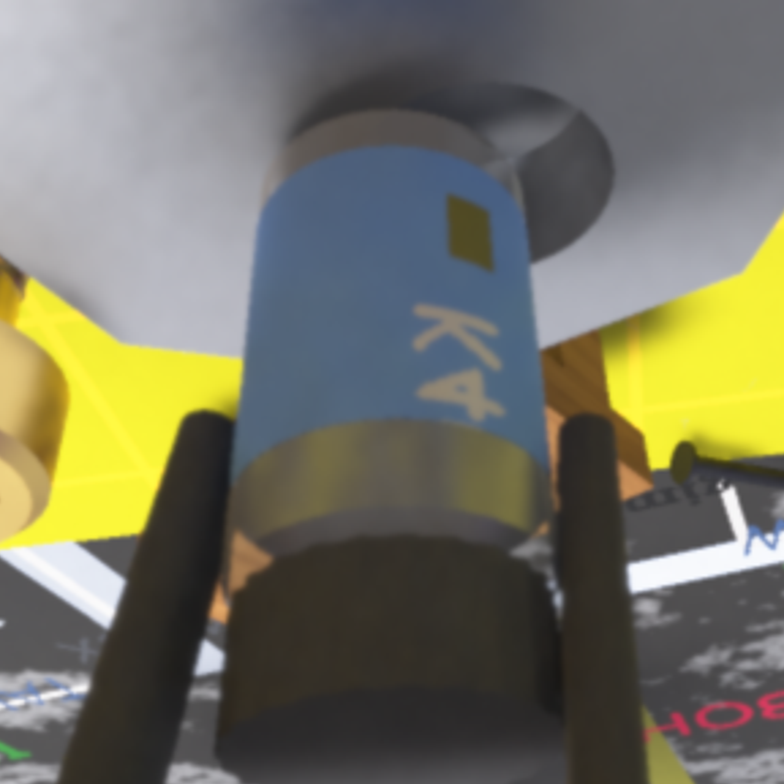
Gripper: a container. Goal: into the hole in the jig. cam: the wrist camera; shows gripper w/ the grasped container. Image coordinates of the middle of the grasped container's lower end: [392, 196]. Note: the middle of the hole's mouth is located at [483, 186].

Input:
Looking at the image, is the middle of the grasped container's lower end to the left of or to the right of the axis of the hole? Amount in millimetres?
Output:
10.8 mm left
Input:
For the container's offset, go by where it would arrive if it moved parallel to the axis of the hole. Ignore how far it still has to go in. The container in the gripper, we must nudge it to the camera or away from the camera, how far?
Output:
Away from the camera, 2.0 mm.
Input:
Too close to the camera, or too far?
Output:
Too close.
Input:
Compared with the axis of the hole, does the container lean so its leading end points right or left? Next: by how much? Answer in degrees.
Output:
0°
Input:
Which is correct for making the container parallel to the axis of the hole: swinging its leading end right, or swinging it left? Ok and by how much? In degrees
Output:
0°
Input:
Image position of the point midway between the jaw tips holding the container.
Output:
[400, 447]
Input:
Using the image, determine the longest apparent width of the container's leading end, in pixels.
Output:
224
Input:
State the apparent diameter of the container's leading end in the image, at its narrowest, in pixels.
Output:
158
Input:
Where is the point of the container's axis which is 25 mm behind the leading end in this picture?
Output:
[393, 370]
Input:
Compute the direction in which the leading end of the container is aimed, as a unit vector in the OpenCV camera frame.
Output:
[-0.07, -0.77, 0.64]
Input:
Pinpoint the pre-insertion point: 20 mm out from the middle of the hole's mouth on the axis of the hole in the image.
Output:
[495, 314]
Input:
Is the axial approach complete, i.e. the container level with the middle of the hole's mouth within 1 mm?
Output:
no
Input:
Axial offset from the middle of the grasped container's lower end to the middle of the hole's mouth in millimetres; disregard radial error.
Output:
3.1 mm
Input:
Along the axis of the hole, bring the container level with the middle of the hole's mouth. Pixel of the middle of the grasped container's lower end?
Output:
[392, 178]
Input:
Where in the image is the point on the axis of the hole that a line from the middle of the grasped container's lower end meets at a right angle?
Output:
[485, 204]
